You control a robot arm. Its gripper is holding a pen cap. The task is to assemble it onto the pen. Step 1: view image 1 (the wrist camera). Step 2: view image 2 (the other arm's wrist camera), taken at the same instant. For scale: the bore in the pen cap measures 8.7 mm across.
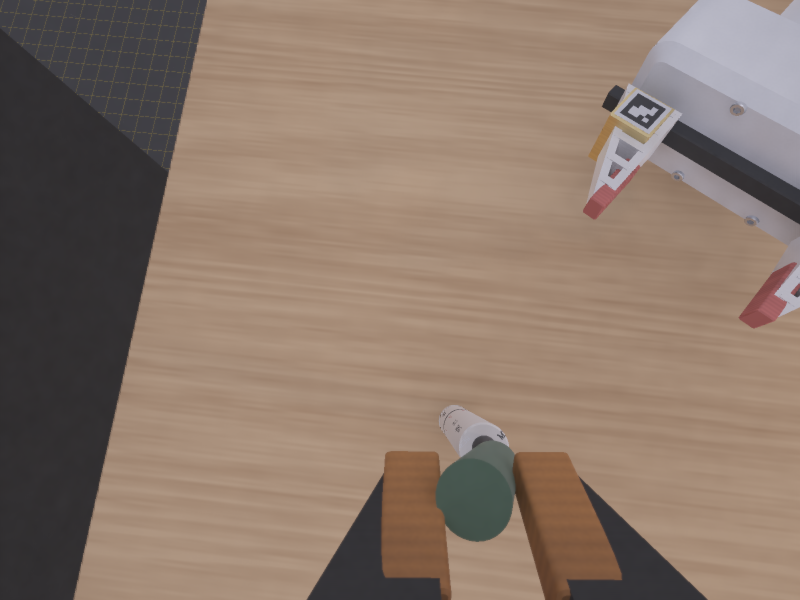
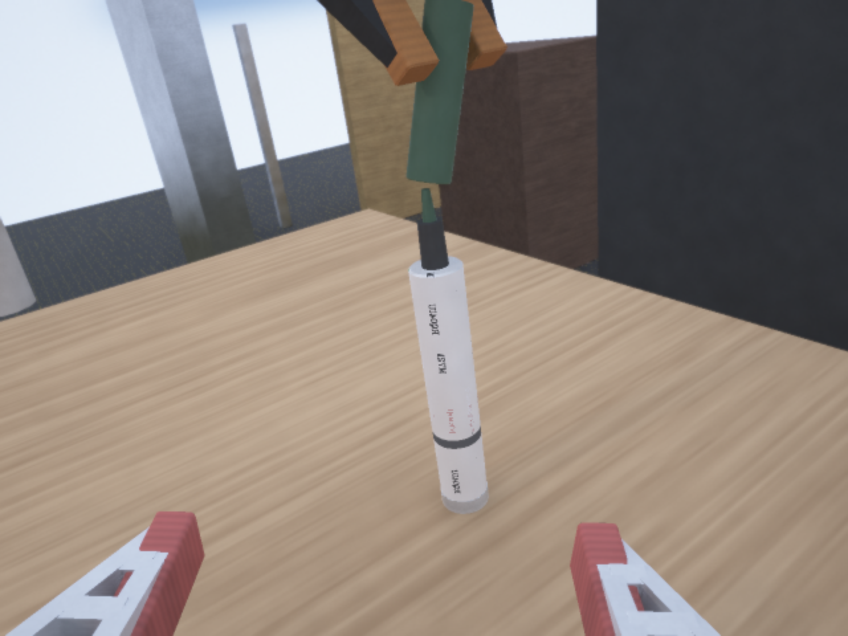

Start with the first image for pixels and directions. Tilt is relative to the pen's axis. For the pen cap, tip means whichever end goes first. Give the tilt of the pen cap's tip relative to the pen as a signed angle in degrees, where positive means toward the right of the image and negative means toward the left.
+15°

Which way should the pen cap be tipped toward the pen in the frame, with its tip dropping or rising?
rising

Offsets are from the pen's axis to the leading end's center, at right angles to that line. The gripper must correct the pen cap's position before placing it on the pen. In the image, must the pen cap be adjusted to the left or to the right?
To the right

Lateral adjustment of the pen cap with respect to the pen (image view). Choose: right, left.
Right
